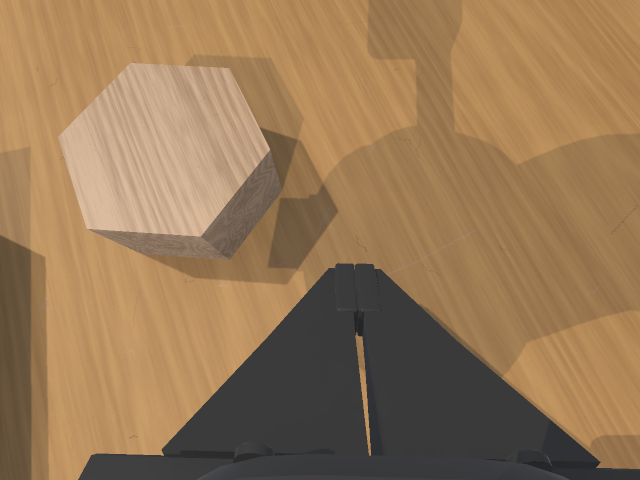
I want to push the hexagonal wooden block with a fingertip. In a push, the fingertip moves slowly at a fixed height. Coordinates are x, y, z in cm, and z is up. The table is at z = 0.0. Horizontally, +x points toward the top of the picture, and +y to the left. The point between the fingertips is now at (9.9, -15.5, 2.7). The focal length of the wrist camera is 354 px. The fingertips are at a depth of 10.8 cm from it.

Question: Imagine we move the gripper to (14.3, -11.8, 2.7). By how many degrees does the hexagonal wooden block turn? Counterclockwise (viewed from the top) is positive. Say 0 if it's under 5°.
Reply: 13

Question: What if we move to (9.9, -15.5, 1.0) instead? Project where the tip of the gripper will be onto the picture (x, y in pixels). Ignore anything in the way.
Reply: (350, 284)

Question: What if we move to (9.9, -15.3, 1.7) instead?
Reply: (344, 280)

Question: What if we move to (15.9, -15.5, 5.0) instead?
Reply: (354, 51)
